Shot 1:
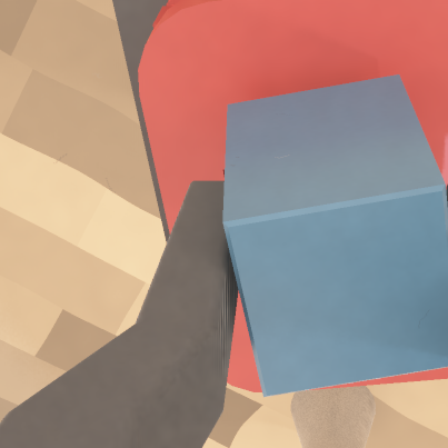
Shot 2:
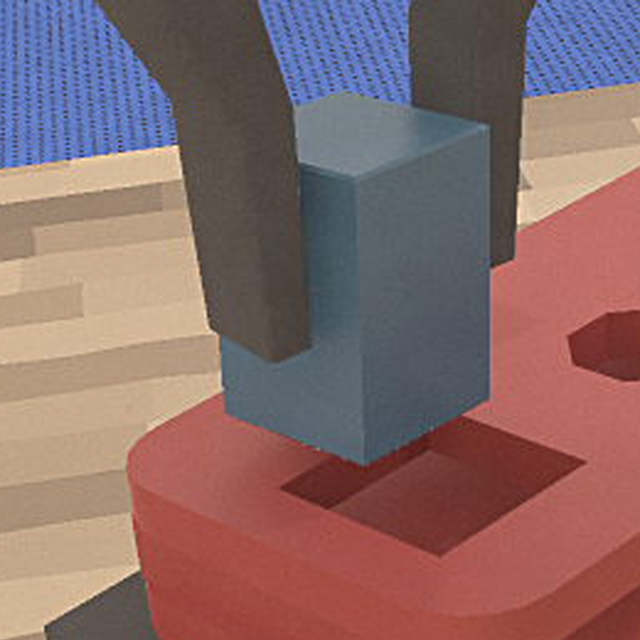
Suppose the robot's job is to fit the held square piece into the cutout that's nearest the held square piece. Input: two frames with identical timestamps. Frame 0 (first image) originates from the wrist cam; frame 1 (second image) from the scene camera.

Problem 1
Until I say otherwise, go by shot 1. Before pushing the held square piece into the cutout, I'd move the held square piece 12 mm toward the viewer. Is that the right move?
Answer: No. That move goes the wrong way. Swing the held square piece's rear end 4 degrees to the left, pivoting on its leading end. Twist it 2 degrees clockwise, as seen from its rear end. Move the held square piece 12 mm away from the viewer. Then slide it straight in.
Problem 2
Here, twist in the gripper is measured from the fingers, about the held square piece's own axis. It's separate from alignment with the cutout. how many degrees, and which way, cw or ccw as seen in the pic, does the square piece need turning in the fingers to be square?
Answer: 9° cw
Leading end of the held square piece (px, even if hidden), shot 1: [325, 166]
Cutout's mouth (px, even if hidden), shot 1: [323, 240]
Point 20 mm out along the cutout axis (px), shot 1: [323, 327]
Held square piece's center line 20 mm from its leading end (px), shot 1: [340, 247]
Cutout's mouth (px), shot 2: [432, 475]
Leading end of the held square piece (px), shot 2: [357, 409]
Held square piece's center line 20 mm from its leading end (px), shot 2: [350, 228]
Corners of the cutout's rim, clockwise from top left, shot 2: [276, 488], [425, 401], [588, 461], [439, 557]
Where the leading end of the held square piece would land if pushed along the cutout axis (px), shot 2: [360, 436]
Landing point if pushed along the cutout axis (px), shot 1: [325, 155]
